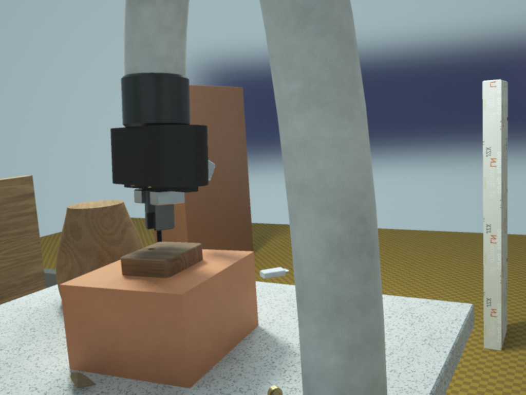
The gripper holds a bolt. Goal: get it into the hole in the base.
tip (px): (159, 241)
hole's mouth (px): (151, 248)
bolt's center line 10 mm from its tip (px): (159, 232)
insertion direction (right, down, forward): [0.06, 0.99, 0.14]
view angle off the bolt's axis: 81°
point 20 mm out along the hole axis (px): (149, 231)
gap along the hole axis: 0.57 cm
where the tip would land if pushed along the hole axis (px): (160, 246)
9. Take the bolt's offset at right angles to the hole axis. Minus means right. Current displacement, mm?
-9.7 mm
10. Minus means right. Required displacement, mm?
9.7 mm
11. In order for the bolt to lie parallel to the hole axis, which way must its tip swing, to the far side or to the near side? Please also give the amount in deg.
Hard to tell from this view: probably between 7° to the near side and 37° to the far side. I'd look again from closer, or from another side.
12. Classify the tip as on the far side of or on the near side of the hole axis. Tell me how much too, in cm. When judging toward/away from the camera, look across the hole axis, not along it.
Can't tell exactly from this view: somewhere between 0.50 cm to the near side and 1.70 cm to the far side. A closer look or another angle would help.
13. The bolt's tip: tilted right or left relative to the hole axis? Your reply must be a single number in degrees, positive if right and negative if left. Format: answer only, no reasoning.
-2
